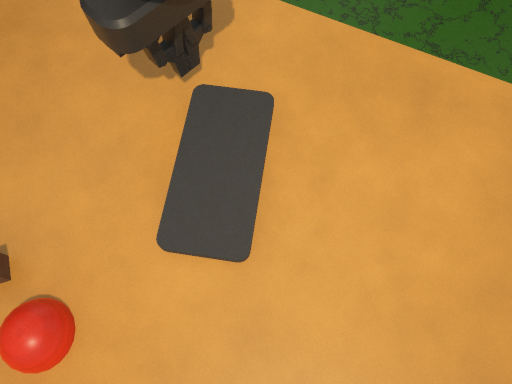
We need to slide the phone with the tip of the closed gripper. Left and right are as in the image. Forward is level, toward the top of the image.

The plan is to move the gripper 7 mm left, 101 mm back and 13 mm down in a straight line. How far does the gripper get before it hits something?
All the way
